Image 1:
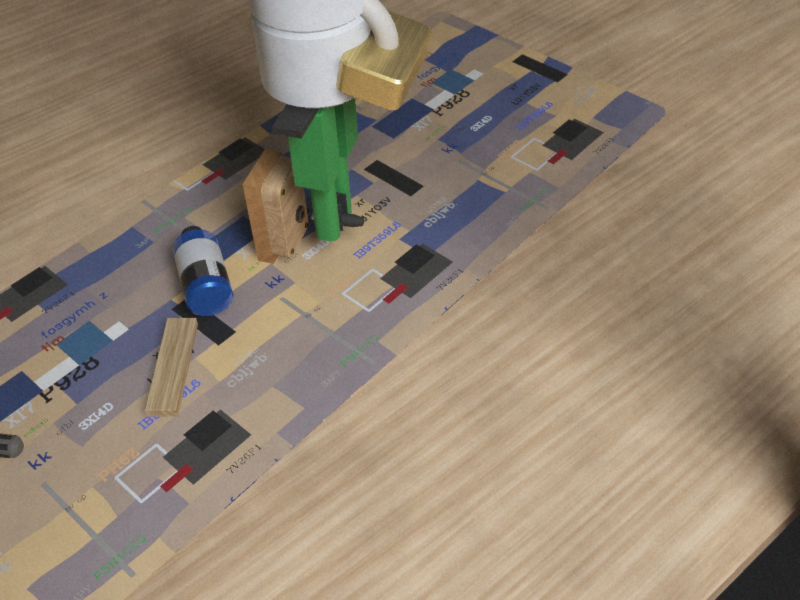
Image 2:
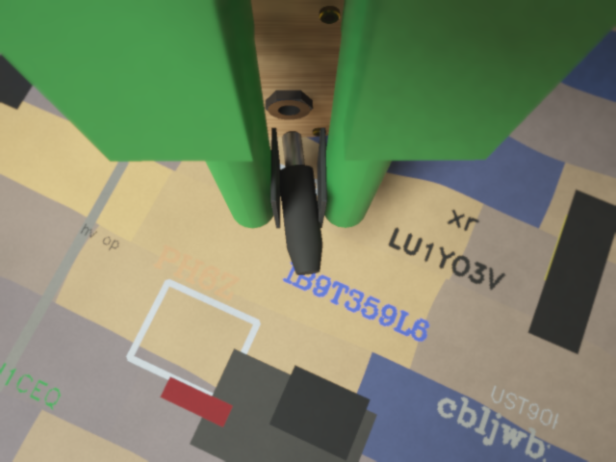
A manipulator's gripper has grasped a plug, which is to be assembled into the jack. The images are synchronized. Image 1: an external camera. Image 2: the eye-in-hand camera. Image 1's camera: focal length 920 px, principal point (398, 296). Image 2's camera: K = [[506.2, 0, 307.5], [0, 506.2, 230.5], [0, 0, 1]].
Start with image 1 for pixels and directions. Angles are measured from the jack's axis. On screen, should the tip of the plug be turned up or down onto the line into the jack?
up
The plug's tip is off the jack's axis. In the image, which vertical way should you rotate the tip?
Up
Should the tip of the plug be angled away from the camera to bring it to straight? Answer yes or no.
yes
